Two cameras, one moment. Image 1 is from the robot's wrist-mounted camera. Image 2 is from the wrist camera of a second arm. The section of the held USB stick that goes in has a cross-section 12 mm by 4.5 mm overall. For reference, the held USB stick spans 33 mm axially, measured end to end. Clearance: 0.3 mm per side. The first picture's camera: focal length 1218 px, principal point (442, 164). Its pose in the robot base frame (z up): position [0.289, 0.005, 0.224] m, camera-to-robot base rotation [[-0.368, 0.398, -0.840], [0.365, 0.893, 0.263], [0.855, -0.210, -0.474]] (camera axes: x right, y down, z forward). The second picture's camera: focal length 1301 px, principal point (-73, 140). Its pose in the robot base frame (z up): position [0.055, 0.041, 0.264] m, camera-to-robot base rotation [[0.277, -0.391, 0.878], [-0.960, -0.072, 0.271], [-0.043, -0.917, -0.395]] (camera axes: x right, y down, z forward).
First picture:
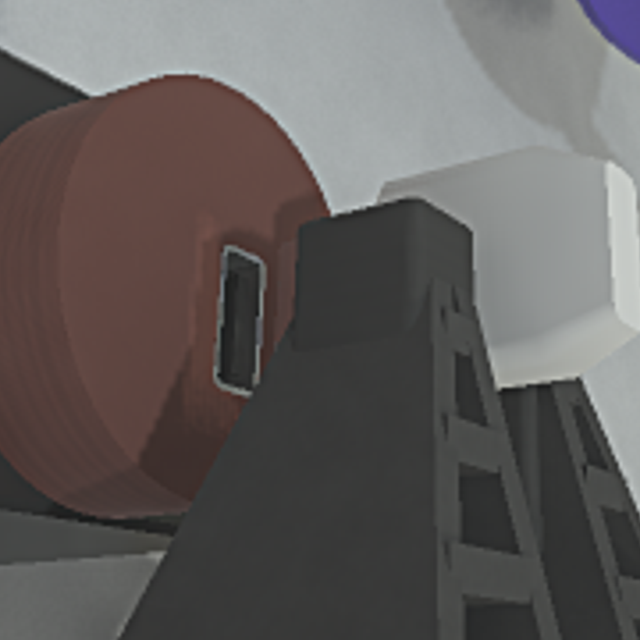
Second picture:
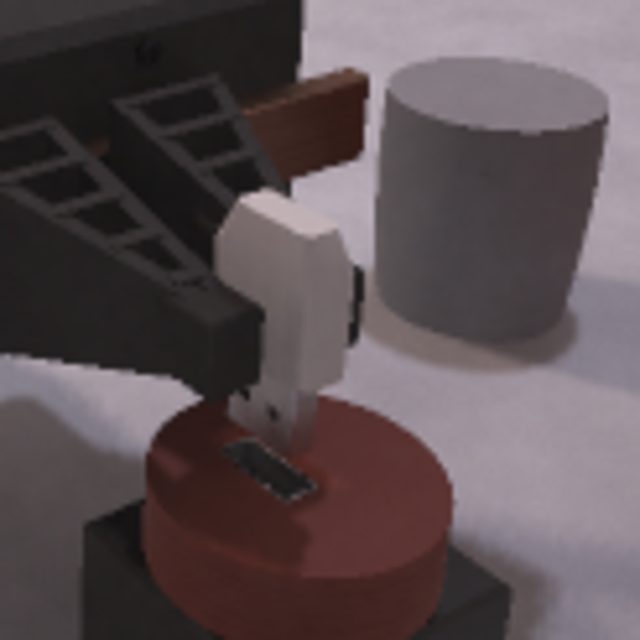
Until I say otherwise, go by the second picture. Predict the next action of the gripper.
It's lined up and straight, so slide it straight in.
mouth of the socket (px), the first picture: (240, 320)
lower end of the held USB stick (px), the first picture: (290, 311)
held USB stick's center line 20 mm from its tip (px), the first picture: (479, 274)
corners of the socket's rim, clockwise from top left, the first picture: (226, 248), (261, 264), (253, 393), (216, 381)
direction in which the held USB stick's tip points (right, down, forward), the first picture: [-0.85, 0.21, 0.48]
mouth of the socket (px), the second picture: (267, 468)
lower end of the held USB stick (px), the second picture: (268, 433)
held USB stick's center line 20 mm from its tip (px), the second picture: (279, 304)
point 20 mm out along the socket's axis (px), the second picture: (276, 343)
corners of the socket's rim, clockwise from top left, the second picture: (221, 450), (249, 438), (314, 486), (285, 500)
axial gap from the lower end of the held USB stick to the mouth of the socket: 5.8 mm
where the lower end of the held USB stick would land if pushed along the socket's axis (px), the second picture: (266, 468)
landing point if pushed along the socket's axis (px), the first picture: (241, 321)
